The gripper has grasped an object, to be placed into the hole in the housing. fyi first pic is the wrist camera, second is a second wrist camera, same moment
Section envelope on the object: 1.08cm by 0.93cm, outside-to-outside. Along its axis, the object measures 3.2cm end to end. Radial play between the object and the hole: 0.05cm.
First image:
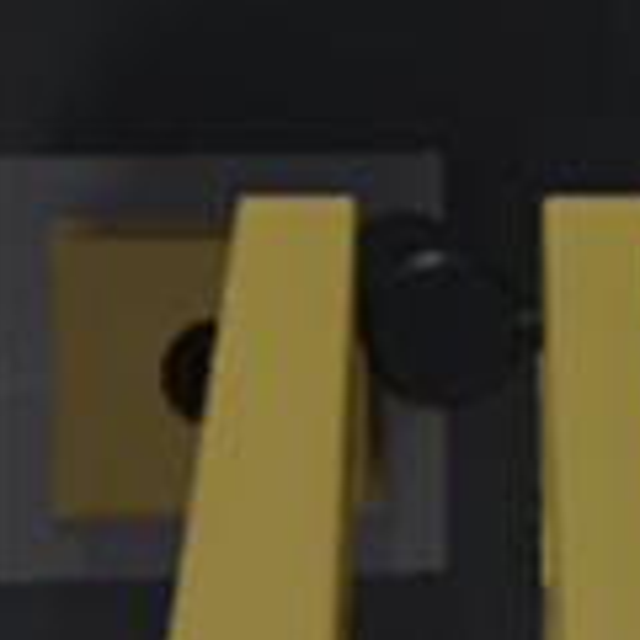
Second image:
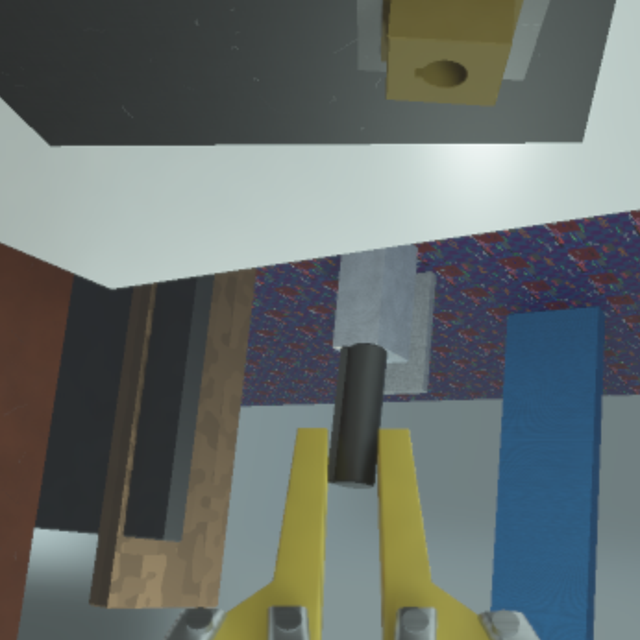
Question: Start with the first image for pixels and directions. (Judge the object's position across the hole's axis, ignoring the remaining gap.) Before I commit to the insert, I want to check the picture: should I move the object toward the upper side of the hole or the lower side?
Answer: Move it toward the lower side in the picture.
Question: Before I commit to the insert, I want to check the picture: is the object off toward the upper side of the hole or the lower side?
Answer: It's off toward the upper side in the picture.
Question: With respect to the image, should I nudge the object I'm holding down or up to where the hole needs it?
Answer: down
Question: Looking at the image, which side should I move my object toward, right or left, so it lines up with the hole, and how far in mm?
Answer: Left, 12.0 mm
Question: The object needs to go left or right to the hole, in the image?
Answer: Left
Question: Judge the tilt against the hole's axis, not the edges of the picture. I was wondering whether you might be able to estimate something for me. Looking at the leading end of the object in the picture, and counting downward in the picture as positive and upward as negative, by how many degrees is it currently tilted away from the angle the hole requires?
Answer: -4°
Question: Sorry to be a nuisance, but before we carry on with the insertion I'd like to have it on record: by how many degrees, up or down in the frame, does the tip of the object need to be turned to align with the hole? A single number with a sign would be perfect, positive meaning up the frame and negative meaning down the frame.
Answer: -4°
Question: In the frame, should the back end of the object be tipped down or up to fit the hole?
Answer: up
